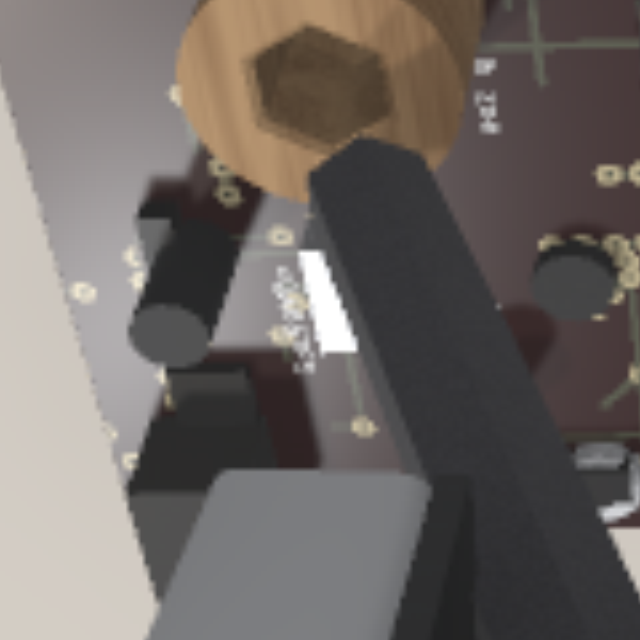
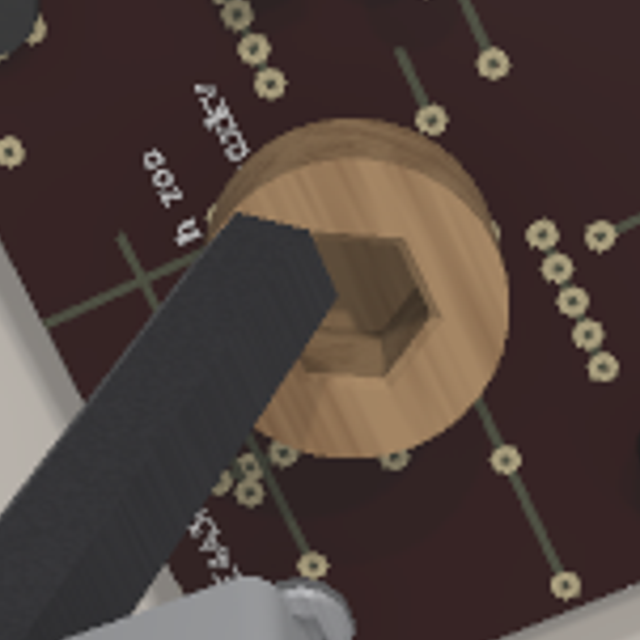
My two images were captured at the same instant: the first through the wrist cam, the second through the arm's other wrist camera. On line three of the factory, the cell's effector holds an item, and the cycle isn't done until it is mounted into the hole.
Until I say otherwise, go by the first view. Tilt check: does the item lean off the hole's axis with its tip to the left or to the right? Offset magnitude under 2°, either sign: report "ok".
Left
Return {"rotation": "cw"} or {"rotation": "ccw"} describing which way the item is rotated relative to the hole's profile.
{"rotation": "cw"}
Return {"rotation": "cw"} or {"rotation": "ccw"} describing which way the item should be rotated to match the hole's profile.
{"rotation": "ccw"}
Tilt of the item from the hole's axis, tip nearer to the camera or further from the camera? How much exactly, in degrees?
Further, 13°
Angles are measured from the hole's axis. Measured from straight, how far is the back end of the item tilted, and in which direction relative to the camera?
13°, toward the camera
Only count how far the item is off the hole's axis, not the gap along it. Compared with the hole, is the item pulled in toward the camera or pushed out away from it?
Pushed out
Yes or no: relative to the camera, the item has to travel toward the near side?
Yes
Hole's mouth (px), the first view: (320, 91)
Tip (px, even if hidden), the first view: (365, 188)
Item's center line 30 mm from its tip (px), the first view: (503, 502)
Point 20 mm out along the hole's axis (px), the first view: (250, 317)
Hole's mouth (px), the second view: (350, 311)
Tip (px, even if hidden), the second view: (269, 273)
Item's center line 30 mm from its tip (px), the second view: (30, 611)
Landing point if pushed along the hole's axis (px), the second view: (270, 256)
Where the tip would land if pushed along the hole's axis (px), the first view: (375, 154)
